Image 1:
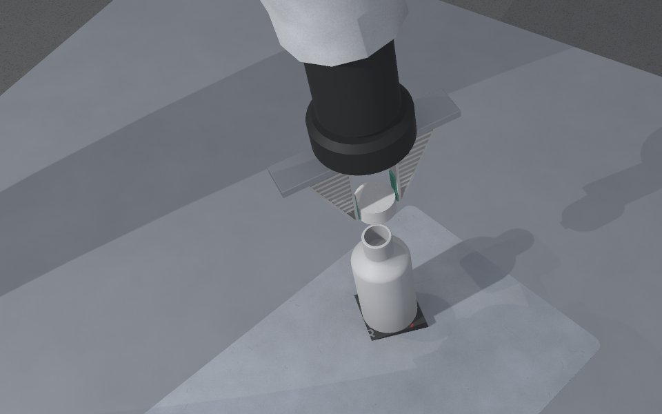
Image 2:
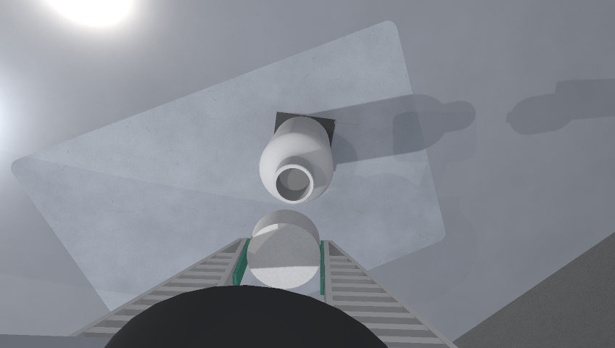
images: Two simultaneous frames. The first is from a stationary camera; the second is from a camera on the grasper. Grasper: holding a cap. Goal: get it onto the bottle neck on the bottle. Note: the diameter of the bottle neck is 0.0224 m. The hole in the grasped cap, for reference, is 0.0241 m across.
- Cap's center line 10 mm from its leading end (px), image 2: [284, 252]
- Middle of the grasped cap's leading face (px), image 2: [285, 240]
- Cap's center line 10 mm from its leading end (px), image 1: [374, 199]
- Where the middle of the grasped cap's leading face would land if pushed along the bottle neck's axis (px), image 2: [292, 201]
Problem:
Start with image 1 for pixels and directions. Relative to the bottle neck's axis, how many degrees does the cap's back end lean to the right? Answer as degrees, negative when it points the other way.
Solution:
1
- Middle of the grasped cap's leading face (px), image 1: [376, 208]
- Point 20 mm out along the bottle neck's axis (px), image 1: [373, 219]
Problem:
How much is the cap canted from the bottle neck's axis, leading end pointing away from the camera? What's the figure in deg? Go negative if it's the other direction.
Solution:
0
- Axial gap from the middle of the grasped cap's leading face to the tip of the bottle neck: 44 mm
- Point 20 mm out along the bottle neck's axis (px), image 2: [290, 198]
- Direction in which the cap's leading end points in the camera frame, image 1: [0.12, 0.61, 0.78]
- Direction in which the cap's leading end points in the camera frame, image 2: [0.00, -0.29, 0.96]
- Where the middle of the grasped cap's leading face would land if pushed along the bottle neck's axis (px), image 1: [382, 245]
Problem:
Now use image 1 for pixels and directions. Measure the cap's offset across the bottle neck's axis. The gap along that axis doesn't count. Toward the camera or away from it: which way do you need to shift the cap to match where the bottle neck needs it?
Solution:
Away
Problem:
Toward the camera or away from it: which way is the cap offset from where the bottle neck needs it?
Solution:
Toward
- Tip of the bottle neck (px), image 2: [293, 184]
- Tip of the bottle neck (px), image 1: [376, 235]
